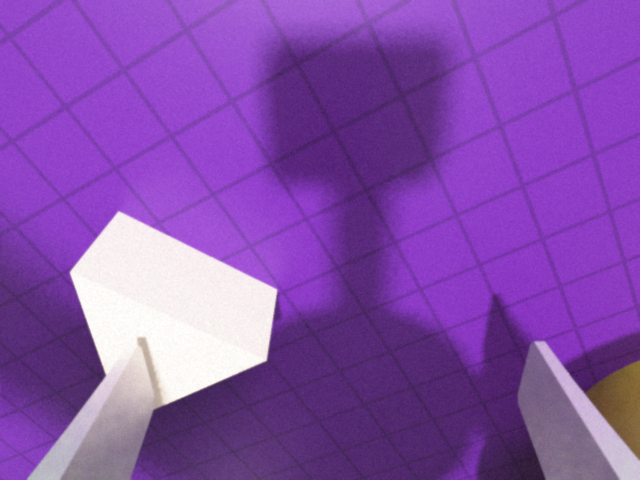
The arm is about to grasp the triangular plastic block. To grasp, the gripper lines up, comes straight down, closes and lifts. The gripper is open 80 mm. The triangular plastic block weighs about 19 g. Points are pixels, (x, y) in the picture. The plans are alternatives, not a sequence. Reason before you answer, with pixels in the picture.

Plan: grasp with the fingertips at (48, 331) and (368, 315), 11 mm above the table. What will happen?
Way in: clear.
The fingers overlap it by 15 mm from their tips.
Width at the pads: 36 mm
Once gripped, the pads press on it head-on.
Weight: about 19 g
Center of mass: (171, 318), 6 mm horizontally from the middle of where it's gripped
The pads can hold that.
Answer: It's held firmly, and lifts cleanly.

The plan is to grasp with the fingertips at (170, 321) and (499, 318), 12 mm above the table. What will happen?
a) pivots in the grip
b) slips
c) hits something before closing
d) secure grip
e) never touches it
Way in: a finger hits the triangular plastic block at (151, 384).
Answer: c
